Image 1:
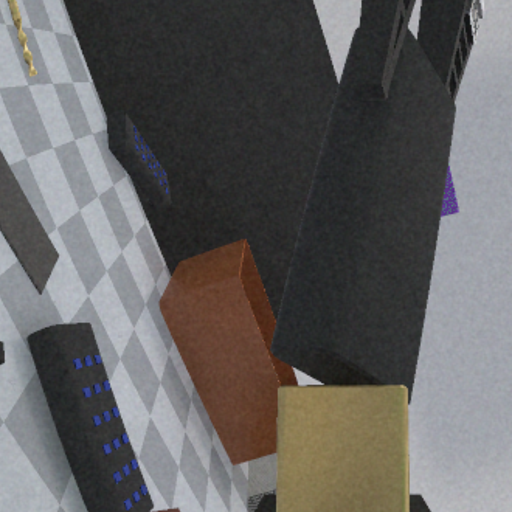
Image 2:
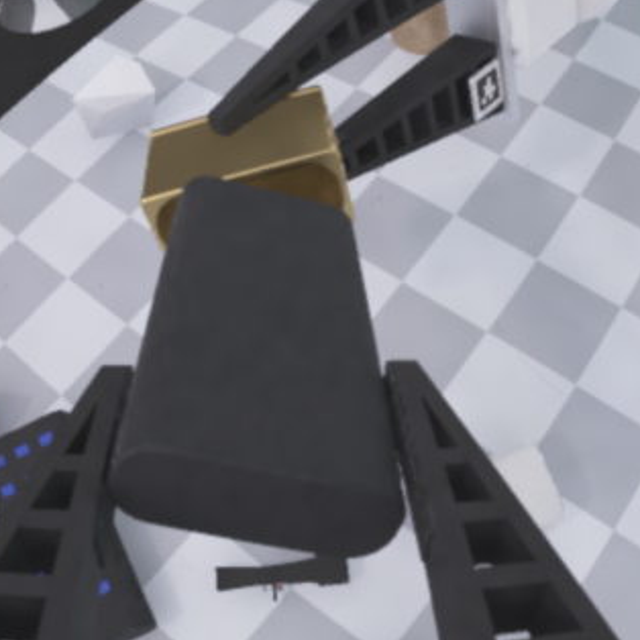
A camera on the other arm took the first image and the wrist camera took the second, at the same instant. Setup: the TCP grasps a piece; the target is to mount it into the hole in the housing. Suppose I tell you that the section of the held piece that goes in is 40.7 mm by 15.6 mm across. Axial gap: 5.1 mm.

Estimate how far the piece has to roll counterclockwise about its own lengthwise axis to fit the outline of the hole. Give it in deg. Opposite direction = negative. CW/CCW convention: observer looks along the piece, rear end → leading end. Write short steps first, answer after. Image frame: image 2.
Across its leading end, its midline runs from x=181, y=200 to x=347, y=240
Matched to the hole, that would run from x=184, y=241 to x=349, y=199
So it's rolled about 31° clockwise
So: 31

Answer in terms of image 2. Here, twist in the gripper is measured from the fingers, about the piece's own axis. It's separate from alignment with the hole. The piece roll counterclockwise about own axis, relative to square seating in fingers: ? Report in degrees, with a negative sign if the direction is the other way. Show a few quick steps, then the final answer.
Across its leading end, its midline runs from x=181, y=200 to x=347, y=240
Square in the fingers, that would run from x=180, y=220 to x=351, y=220
So it's rolled about 15° clockwise
So: -15

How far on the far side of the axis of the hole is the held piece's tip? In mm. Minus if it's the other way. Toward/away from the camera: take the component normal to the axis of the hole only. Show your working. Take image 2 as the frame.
Image 2: leading end at x=265, y=220, hole at x=249, y=213
Image 1: leading end at x=345, y=381, hole at x=342, y=409
Let g be the gap along the axis, d the offset away from image 2's camera, and s the offset to the right in image 2
s ≈ 3.6 mm
In image 2 it looks 1.7 mm out along the axis: 0.59 g + 0.81 d - 0.01 s = 1.7
In image 1 it looks 5.8 mm out along the axis: 0.98 g - 0.04 d + 0.18 s = 5.8
Solving: g = 5.2 mm, d = -1.6 mm
So: -1.6

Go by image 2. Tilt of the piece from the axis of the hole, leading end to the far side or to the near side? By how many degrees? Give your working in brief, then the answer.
If it were straight, the piece would be seen about 37° from end-on
It's seen about 26° from end-on
Its rear end leans 37 - 26 = 11° to the near side, so its leading end points to the far side
So: Far side, 11 degrees

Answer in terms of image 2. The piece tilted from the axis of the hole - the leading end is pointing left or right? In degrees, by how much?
Right, 3 degrees

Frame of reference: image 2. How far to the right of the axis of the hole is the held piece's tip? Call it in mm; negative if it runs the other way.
3.6

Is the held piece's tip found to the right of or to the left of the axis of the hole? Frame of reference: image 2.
Right
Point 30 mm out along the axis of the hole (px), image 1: x=342, y=278
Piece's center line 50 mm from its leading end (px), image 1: x=386, y=180
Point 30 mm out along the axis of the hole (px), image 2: x=254, y=299
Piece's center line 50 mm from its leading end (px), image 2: x=262, y=348
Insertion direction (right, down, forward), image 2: [-0.05, -0.65, 0.76]
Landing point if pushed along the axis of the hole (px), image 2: x=264, y=207
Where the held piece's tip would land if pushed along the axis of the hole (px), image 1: x=345, y=406
